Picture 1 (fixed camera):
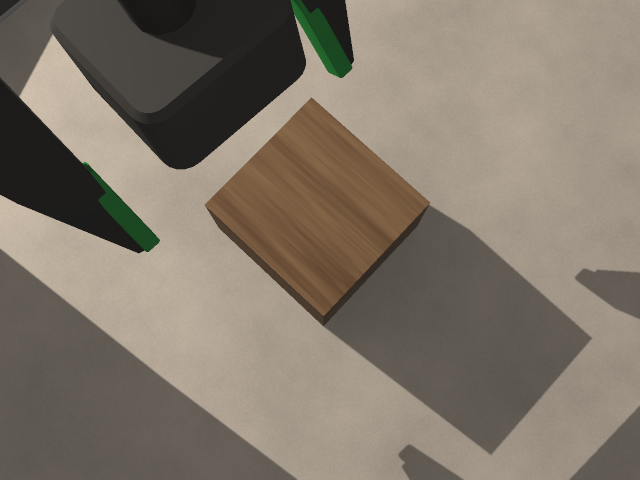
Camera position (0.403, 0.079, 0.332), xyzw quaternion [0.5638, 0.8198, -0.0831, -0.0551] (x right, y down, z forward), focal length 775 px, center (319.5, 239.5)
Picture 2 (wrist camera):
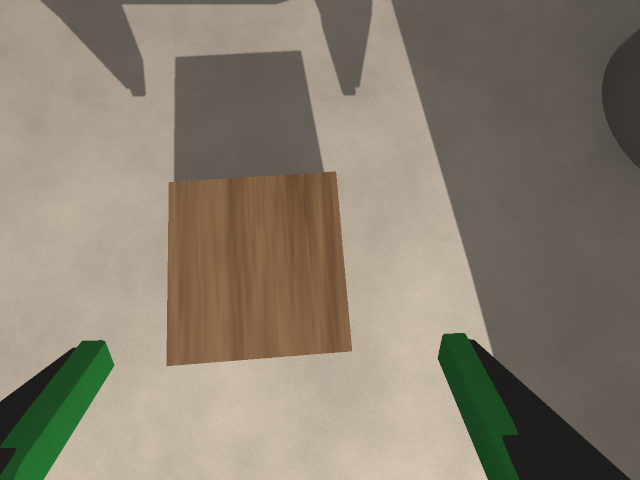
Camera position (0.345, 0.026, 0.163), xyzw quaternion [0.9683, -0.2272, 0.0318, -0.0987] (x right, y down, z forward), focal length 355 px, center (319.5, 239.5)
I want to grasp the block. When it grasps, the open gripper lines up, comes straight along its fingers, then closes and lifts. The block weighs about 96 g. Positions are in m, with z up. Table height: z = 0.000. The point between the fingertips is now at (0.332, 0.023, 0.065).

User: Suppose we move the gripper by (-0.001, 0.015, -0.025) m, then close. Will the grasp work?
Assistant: Yes.
